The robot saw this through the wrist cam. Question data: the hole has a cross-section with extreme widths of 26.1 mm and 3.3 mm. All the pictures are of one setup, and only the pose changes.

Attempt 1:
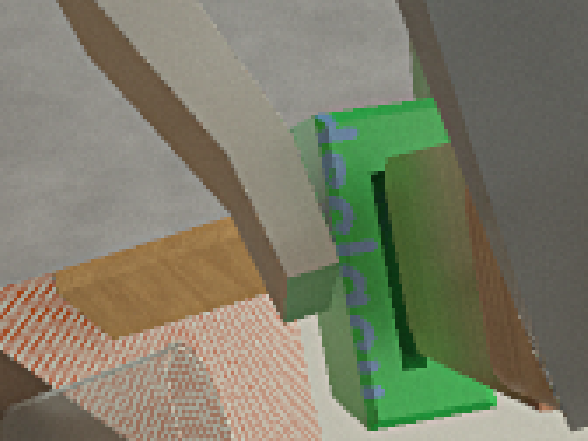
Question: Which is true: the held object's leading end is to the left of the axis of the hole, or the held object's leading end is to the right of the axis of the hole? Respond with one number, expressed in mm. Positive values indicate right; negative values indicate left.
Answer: 0

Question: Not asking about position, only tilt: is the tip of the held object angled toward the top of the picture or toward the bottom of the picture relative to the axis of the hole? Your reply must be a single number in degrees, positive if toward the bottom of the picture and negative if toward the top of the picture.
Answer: 0
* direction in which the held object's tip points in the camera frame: [-0.24, -0.18, 0.95]

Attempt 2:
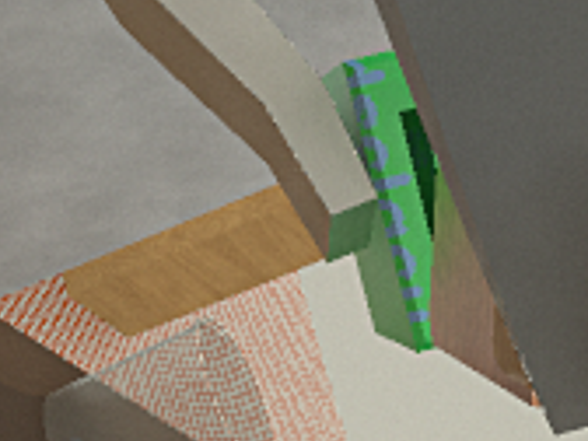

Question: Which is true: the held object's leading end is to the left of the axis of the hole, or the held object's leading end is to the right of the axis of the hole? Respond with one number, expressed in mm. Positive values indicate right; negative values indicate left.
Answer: -3

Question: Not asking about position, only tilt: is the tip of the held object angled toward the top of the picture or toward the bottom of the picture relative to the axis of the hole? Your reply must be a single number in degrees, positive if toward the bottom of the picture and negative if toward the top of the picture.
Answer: -1
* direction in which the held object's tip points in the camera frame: [-0.20, -0.19, 0.96]

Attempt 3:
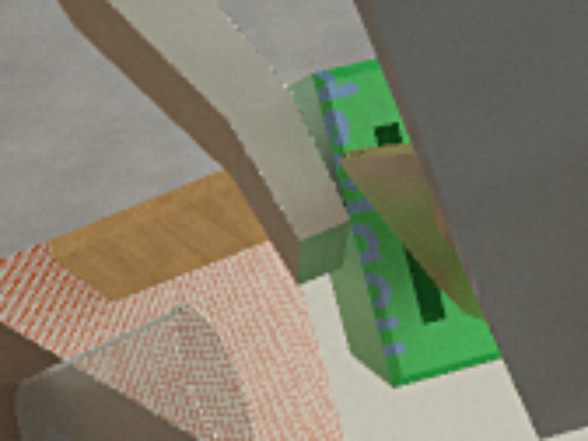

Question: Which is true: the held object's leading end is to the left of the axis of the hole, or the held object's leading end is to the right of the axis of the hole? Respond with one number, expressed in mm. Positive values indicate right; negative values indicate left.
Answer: -2

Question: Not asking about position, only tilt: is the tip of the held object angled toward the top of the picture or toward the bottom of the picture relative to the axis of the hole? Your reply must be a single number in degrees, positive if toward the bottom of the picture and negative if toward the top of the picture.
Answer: 0
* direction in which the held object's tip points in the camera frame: [-0.24, -0.21, 0.95]

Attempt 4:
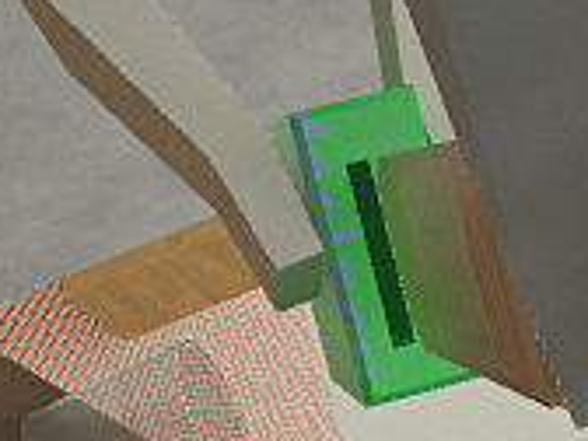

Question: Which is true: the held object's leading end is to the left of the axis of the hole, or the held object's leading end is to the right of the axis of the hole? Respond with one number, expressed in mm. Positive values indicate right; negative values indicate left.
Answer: 0

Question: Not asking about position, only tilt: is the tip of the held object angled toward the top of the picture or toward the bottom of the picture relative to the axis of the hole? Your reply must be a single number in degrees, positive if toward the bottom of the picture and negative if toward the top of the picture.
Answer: 0
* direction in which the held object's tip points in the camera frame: [-0.24, -0.18, 0.95]

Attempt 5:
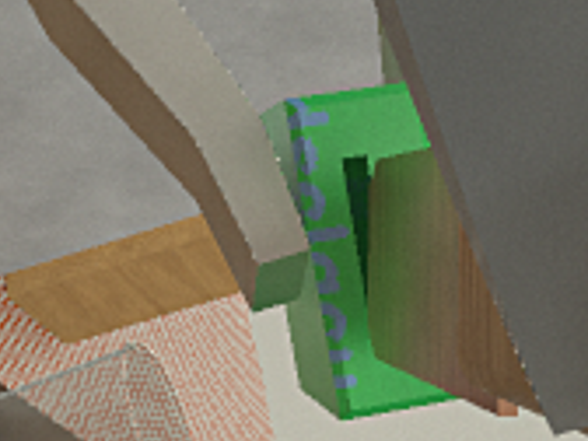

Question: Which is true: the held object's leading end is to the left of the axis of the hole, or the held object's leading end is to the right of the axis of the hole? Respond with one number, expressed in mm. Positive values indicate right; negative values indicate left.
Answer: 0

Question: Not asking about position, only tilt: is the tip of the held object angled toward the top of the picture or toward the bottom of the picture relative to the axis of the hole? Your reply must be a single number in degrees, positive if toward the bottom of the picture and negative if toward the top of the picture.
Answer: 0
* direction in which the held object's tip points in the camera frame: [-0.26, -0.18, 0.95]

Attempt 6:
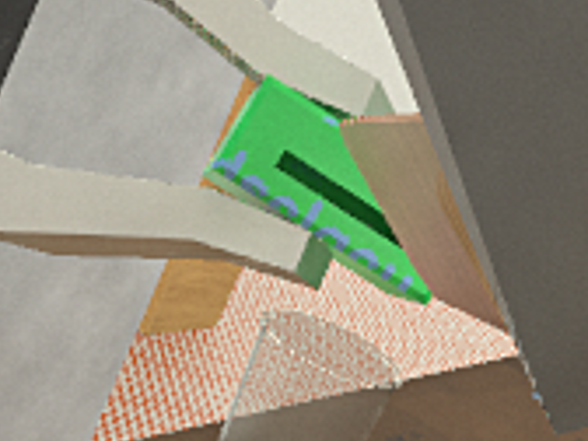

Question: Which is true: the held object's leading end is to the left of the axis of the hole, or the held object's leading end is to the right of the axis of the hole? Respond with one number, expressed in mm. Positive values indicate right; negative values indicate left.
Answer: -3

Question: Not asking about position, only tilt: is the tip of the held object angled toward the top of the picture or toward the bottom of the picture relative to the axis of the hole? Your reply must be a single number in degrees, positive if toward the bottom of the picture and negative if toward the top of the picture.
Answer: -3
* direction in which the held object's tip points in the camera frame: [-0.26, -0.23, 0.94]

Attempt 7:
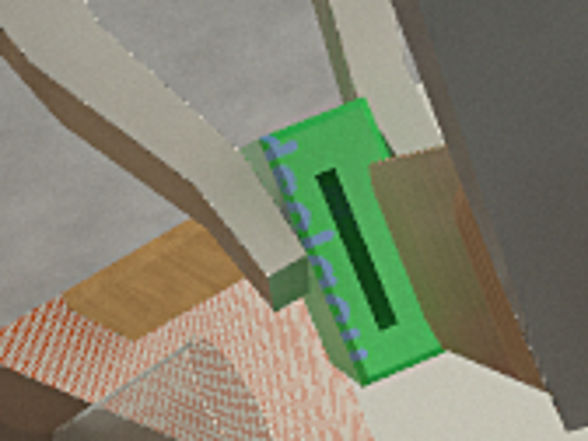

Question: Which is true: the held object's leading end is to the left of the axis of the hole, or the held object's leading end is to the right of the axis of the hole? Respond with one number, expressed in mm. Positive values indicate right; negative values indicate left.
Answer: 0

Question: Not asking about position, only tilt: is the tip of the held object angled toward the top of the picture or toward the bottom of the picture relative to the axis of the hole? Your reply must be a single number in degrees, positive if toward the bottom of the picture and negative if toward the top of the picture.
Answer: 0
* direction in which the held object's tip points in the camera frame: [-0.24, -0.18, 0.95]

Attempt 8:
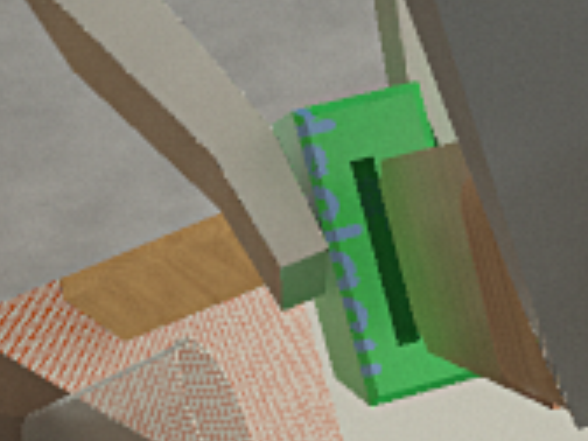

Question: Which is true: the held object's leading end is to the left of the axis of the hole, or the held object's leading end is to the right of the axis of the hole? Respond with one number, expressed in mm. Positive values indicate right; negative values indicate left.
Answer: 0

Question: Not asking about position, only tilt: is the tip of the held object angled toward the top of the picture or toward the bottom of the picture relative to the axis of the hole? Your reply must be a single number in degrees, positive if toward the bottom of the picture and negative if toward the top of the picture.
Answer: 0
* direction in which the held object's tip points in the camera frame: [-0.24, -0.18, 0.95]
